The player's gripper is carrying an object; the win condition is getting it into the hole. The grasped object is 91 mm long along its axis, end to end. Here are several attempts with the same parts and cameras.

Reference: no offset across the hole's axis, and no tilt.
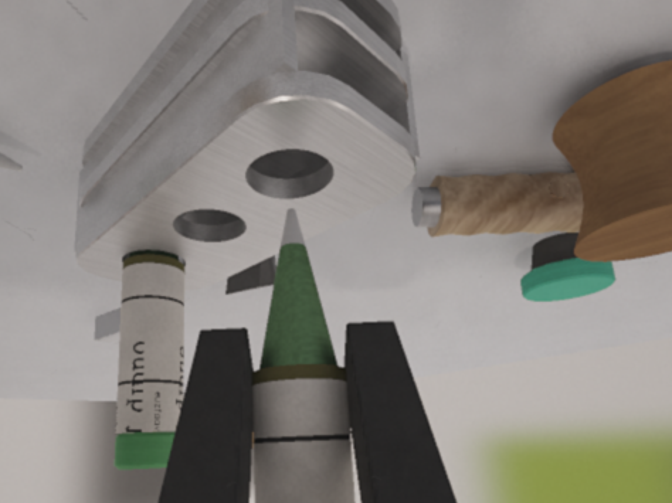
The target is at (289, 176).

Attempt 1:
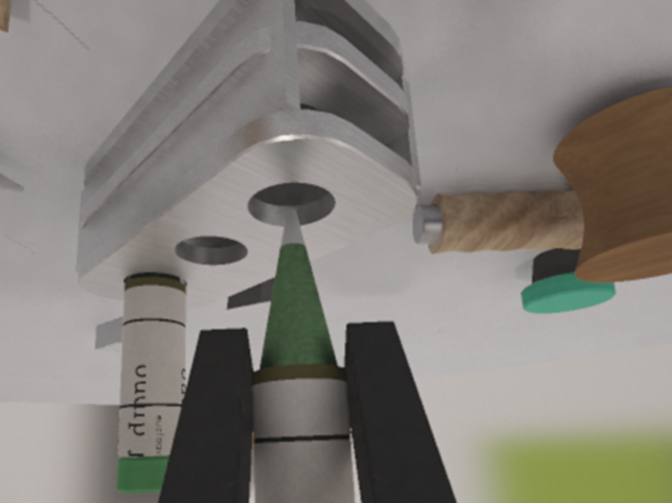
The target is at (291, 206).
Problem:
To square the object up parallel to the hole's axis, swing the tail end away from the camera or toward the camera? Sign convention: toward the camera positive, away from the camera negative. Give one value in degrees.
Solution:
0
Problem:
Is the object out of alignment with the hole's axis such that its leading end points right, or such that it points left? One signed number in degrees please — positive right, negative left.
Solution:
0
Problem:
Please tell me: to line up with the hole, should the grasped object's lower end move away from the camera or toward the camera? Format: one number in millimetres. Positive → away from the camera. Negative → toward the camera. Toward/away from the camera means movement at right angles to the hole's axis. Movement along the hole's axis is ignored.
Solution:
+1.7
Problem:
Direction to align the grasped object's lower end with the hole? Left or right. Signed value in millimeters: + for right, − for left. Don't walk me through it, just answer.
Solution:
+0.1
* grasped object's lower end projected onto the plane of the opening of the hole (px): (290, 202)

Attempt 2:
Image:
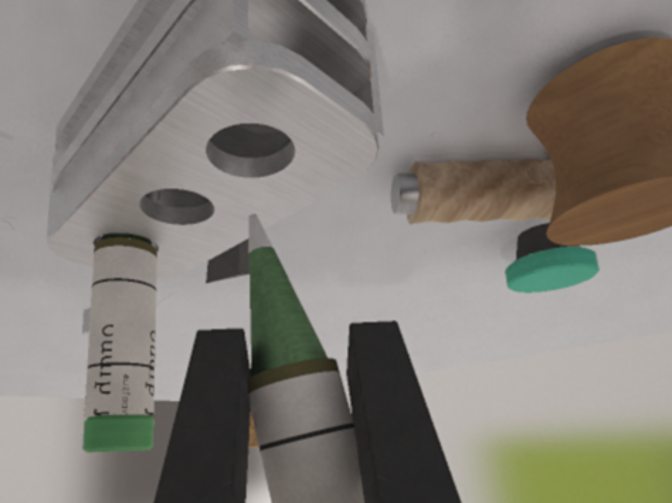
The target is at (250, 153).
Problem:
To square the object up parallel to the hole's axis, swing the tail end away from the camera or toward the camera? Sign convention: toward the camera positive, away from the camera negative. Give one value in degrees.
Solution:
-2
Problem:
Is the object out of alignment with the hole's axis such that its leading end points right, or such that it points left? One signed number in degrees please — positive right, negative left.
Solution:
-11
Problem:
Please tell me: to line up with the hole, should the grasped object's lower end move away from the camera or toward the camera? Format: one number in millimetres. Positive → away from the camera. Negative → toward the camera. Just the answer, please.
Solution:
-2.4
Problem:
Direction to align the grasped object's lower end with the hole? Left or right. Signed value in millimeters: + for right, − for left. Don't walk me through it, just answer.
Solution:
-0.1
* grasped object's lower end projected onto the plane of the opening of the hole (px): (251, 160)

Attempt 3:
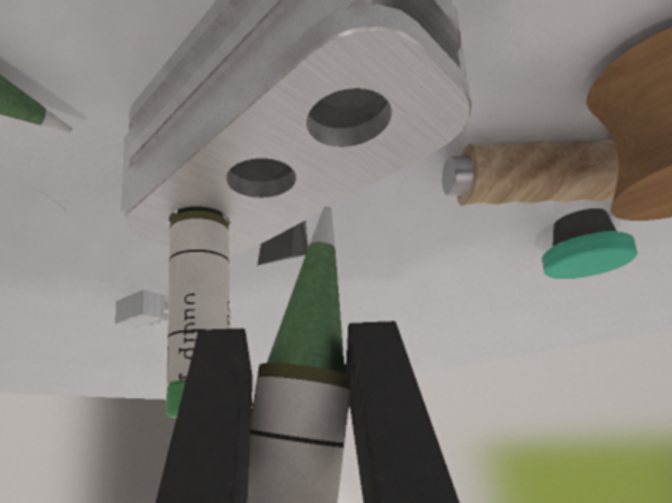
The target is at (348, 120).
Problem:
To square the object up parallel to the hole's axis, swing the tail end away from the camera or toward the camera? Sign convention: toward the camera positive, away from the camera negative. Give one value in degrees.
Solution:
+1
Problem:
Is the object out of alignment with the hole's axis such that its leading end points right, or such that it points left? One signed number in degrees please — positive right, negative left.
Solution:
+11
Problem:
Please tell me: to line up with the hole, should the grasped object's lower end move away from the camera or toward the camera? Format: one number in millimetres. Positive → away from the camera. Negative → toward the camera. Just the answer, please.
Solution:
+2.6
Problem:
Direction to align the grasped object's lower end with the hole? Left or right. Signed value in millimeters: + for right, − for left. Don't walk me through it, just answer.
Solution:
+5.7
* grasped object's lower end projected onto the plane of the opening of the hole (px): (321, 115)

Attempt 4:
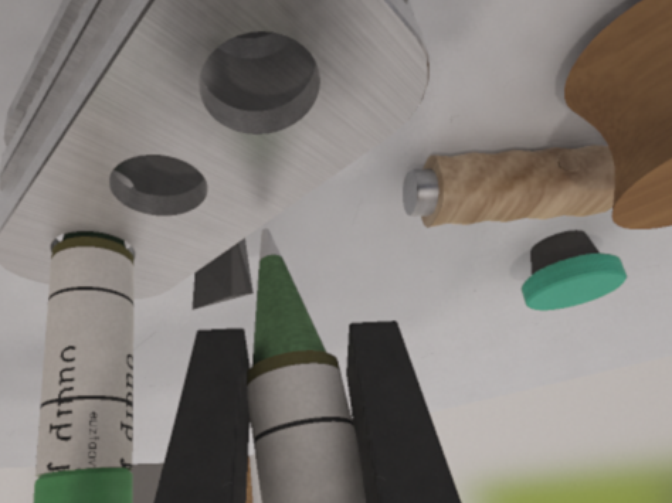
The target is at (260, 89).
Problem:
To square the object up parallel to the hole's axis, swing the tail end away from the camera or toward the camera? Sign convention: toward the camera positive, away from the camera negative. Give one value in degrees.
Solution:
-7
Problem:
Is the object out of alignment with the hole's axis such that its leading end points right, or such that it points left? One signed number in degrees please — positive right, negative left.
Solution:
-4
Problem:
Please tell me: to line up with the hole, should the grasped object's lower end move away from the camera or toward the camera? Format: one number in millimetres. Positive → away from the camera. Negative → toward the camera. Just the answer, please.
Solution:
-33.5
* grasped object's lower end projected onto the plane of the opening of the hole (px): (264, 216)

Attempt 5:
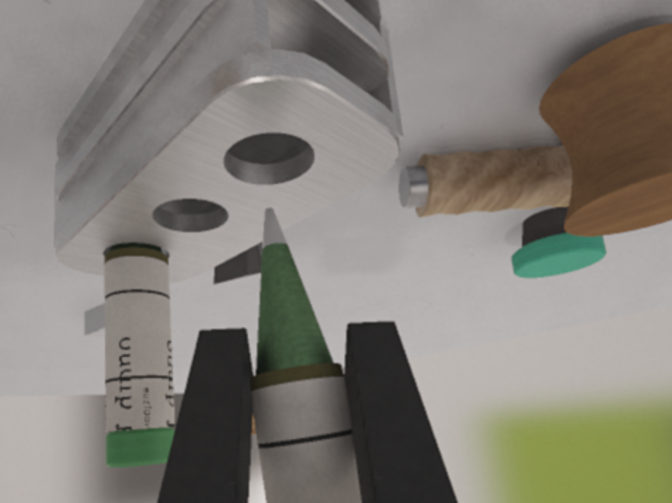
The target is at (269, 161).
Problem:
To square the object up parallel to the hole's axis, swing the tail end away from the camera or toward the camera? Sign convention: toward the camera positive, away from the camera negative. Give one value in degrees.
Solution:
0
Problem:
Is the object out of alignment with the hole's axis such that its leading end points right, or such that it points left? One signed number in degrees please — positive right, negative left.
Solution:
-4
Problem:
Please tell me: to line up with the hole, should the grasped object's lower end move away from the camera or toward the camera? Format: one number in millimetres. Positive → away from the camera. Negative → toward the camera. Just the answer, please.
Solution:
-2.3
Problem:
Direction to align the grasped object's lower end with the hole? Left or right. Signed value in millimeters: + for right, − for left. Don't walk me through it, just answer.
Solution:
+0.9
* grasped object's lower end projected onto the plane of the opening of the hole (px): (265, 167)

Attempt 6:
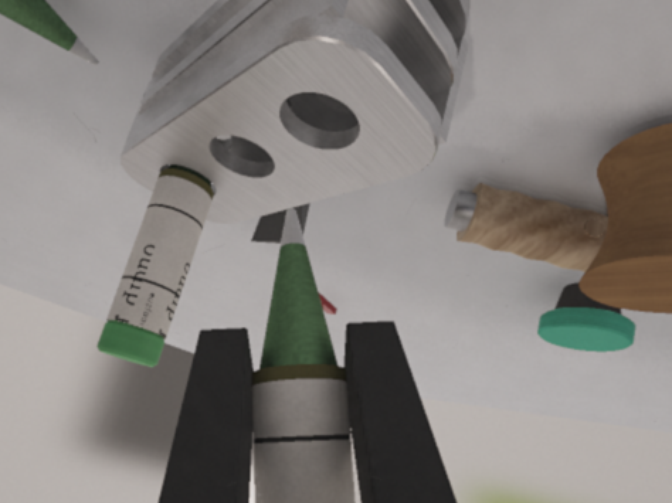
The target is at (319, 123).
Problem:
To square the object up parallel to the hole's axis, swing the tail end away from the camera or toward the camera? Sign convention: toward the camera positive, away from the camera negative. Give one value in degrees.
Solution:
-4
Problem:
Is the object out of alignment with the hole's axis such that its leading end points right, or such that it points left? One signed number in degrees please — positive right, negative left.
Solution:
-17
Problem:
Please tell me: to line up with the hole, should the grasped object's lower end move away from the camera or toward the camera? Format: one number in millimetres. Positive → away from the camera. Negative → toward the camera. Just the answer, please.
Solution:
+3.5
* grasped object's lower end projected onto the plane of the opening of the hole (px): (320, 112)

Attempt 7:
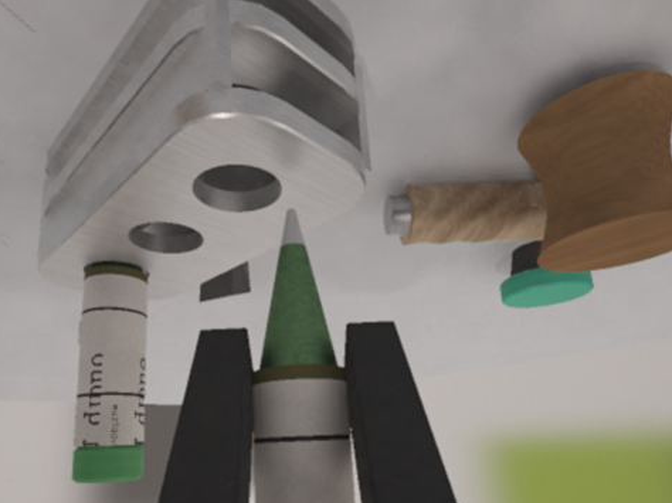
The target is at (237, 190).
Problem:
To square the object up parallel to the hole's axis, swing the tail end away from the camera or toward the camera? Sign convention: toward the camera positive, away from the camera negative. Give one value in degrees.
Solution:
0
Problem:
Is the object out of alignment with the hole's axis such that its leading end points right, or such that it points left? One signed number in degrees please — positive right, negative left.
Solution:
0
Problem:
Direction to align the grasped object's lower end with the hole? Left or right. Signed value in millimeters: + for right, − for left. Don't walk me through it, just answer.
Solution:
-10.9
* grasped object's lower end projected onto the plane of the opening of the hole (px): (290, 188)
